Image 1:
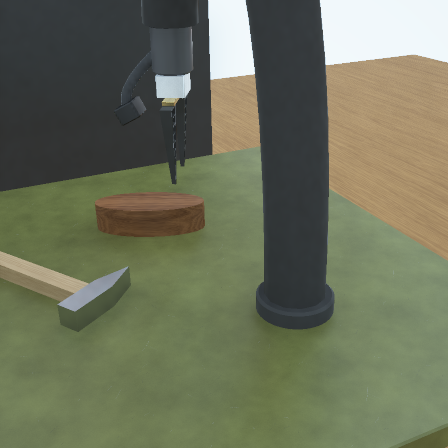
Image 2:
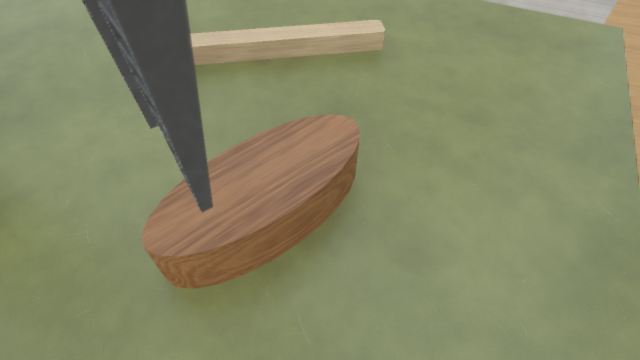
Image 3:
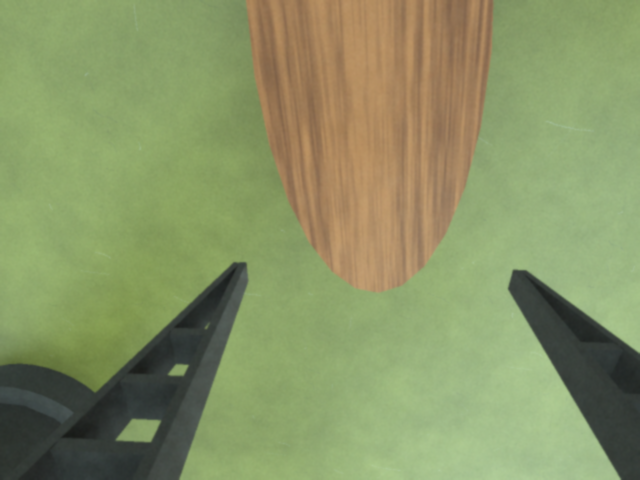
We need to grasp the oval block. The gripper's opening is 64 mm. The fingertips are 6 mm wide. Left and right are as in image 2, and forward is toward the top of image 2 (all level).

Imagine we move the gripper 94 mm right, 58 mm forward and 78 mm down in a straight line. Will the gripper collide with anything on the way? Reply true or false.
true
